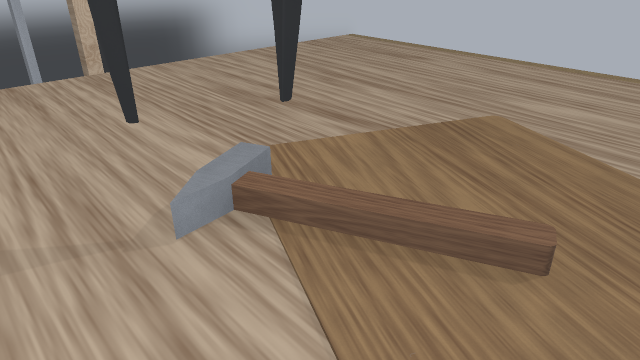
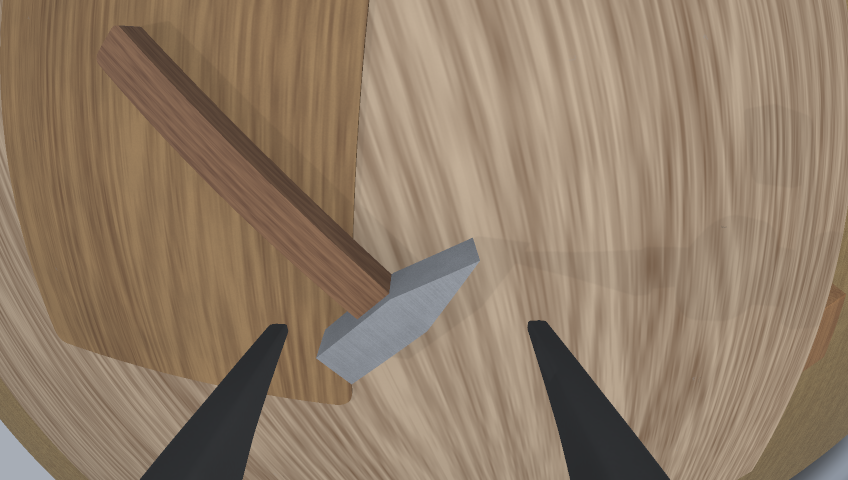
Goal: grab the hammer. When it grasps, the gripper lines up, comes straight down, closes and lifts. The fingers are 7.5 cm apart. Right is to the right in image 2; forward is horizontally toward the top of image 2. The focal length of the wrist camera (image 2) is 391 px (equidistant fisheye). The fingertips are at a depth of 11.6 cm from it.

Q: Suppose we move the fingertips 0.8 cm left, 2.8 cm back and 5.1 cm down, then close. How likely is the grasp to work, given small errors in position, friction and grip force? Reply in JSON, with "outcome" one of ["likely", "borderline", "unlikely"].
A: {"outcome": "borderline"}

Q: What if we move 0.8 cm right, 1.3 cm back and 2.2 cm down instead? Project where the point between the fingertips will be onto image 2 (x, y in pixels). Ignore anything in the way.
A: (430, 321)

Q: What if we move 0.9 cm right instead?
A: (435, 329)

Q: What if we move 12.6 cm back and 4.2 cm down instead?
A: (413, 453)

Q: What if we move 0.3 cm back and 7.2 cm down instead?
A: (410, 240)
